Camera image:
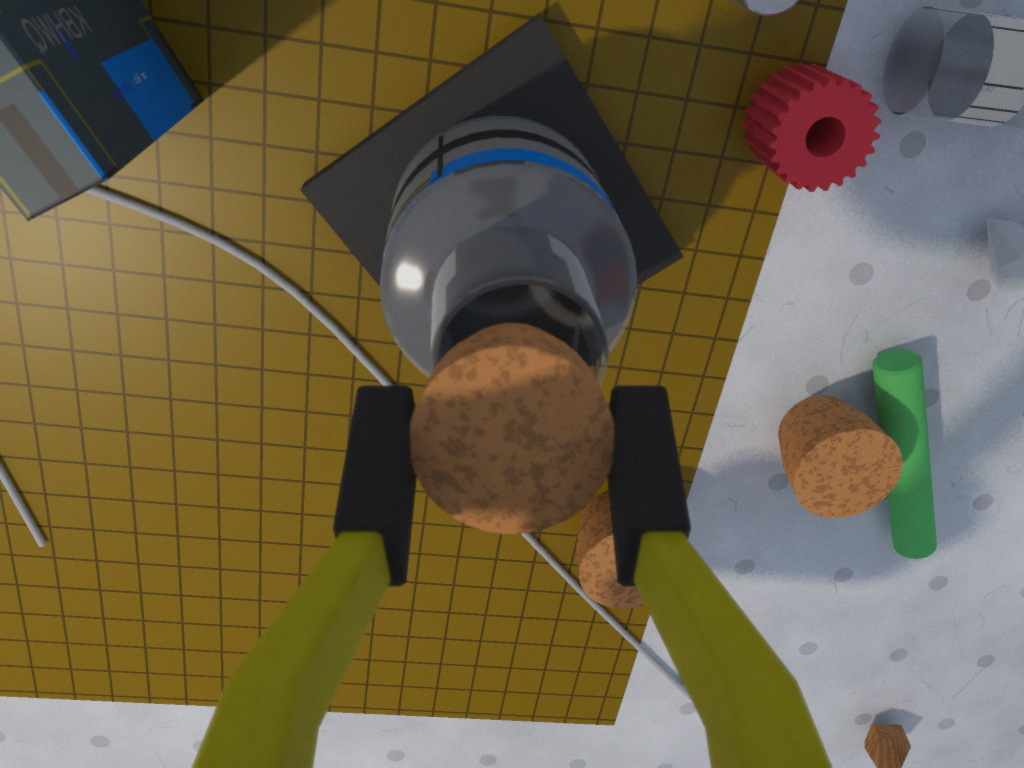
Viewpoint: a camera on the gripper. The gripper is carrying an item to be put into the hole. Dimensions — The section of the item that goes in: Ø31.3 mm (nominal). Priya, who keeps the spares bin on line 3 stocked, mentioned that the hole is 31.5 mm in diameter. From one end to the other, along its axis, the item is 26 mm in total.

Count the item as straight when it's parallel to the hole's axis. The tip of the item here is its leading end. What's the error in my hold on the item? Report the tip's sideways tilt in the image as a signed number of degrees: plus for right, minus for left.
2°
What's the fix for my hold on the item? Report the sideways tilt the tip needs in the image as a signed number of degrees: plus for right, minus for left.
-2°
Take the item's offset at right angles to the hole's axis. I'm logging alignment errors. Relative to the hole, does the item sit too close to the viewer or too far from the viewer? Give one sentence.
It sits too far from the viewer.
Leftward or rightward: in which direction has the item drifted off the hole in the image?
Leftward
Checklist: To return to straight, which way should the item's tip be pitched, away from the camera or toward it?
The tip should be pitched 10° toward the camera.
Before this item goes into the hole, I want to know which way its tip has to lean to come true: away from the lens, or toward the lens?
Toward the lens
